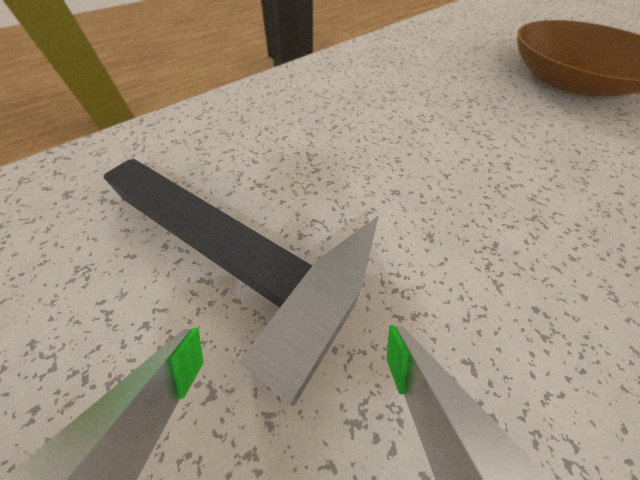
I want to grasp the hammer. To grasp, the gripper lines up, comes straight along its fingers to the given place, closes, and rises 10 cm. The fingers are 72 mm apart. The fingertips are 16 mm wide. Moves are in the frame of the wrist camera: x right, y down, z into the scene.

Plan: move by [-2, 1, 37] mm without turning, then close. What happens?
It's held firmly, and lifts cleanly.

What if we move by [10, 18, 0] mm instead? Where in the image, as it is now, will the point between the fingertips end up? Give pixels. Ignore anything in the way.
[320, 390]

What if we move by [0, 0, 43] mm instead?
[302, 312]

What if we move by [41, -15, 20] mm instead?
[387, 294]

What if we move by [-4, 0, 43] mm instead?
[296, 312]

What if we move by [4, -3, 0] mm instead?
[306, 336]

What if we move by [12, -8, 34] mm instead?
[325, 302]

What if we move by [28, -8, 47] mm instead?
[352, 296]
